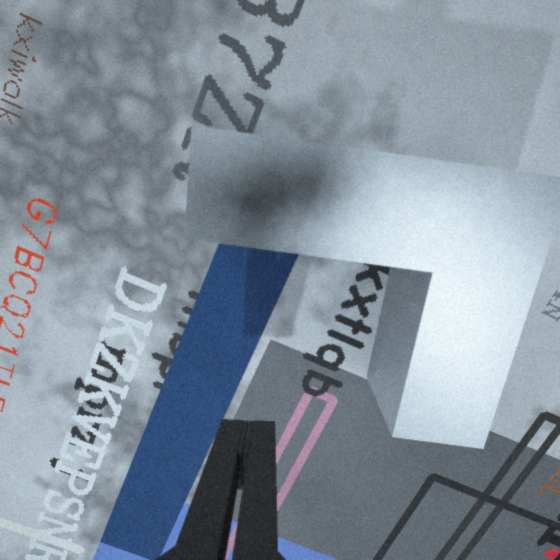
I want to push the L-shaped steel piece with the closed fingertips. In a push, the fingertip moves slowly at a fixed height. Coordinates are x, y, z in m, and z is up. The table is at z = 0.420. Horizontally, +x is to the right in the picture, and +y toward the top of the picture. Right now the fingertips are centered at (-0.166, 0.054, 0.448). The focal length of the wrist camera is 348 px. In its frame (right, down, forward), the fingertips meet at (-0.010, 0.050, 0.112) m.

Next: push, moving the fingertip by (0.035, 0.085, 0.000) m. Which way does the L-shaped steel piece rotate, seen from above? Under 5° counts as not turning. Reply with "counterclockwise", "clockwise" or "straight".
clockwise

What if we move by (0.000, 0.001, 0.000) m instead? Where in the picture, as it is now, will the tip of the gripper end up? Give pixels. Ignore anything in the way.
(248, 434)

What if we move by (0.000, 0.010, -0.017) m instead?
(252, 381)

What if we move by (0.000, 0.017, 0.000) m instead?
(246, 389)
